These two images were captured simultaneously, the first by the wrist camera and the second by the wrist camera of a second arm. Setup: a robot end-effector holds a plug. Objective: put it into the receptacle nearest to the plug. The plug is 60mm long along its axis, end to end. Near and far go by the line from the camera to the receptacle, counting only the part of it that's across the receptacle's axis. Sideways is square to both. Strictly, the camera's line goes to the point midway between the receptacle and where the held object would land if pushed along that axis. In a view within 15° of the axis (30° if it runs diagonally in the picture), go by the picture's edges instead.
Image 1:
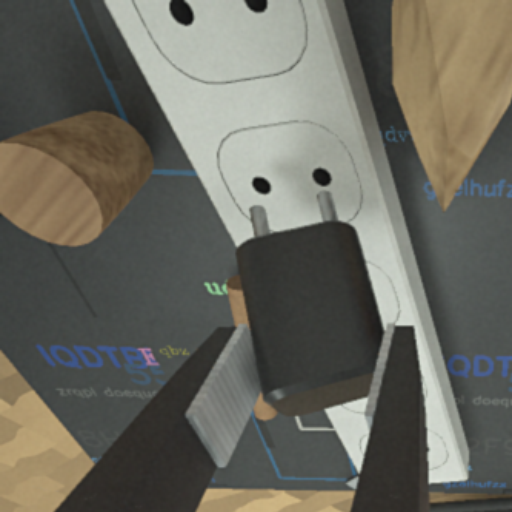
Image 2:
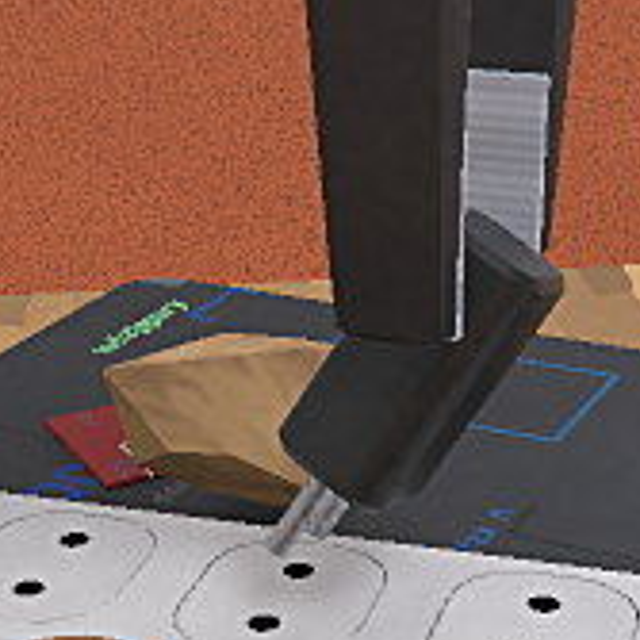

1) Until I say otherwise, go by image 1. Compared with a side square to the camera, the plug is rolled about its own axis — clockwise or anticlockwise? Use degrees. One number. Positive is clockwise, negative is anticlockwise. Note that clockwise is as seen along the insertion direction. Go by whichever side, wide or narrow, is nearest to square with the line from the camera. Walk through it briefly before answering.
Across its tip, its midline runs from [249, 210] to [331, 192]
Square to the camera, that would run from [247, 206] to [332, 196]
So it's rolled about 9° anticlockwise
=> -9
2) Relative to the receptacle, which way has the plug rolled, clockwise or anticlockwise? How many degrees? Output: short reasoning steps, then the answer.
Across its tip, its midline runs from [249, 210] to [331, 192]
Matched to the receptacle, that would run from [251, 213] to [329, 189]
So it's rolled about 7° clockwise
=> clockwise, 7 degrees
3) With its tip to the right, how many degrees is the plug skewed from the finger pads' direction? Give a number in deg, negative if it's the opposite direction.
-17
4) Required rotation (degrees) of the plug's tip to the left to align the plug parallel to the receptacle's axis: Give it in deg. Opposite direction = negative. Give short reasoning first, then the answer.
Tip at [290, 201]
50 mm back along its center line: [327, 359]
If it were straight, that would be at [222, 304]
The difference has a component of 122.8 px to the right
At about 4.48 px/mm, that's 122.8 / 4.48 = 27.4 mm
Its back end leans asin(27.4 / 50) = 33° that way, so its tip points to the left
=> -33
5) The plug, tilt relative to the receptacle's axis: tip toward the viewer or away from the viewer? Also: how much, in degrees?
toward, 10 degrees
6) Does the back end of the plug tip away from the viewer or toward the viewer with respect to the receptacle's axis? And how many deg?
away, 10 degrees
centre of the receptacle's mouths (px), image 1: [291, 181]
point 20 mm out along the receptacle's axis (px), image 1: [269, 212]
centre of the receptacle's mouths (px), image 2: [281, 596]
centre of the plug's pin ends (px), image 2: [294, 542]
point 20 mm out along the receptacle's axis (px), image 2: [278, 491]
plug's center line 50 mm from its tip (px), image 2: [466, 297]
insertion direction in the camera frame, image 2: [0.03, 0.84, 0.54]
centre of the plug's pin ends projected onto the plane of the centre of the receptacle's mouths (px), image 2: [296, 592]
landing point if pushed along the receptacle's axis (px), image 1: [300, 187]
